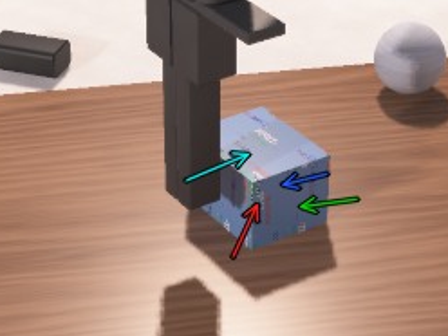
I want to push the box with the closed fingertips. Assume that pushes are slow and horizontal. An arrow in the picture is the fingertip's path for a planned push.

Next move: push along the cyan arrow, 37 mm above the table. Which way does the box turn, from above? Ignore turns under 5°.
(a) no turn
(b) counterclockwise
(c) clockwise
a

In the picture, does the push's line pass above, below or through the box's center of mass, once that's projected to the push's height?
Through it

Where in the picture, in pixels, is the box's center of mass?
(257, 176)

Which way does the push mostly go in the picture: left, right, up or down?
right

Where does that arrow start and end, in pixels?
From (186, 180) to (248, 154)
